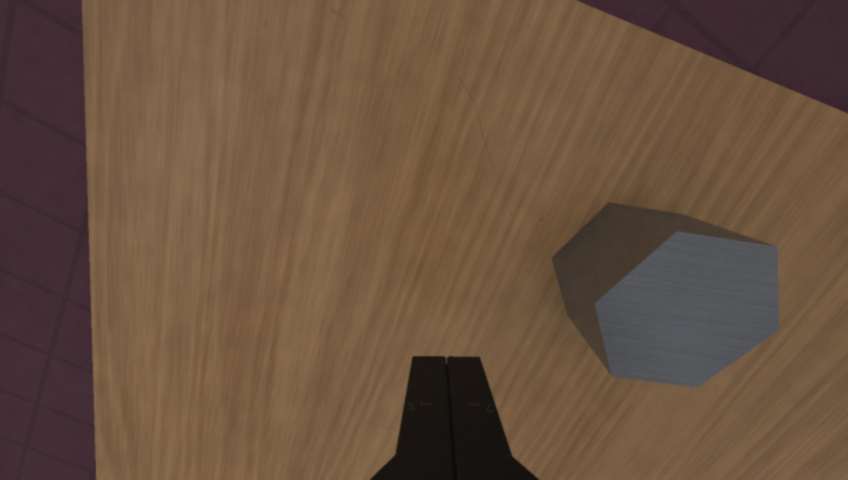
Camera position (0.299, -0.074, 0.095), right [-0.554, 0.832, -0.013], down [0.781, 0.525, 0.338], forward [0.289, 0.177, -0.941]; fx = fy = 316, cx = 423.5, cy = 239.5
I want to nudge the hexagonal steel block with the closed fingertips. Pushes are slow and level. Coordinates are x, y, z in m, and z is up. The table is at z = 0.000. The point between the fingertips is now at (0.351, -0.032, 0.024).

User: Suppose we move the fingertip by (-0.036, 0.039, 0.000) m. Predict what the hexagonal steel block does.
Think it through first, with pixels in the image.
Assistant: The push goes from (445, 375) to (637, 352).
In the image, it goes mostly right.
The center of mass is at (649, 288). Projected to the push's height, it's at (674, 307).
The push's line passes below the center of mass.
Pushing right, below the center of mass, turns it counterclockwise.
Answer: It slides, and turns counterclockwise by about 25° (seen from above).

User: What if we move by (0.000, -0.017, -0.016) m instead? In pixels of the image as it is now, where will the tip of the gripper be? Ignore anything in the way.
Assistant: (398, 314)

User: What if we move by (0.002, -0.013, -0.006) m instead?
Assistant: (403, 346)

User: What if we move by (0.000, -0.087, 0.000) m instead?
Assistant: (140, 209)
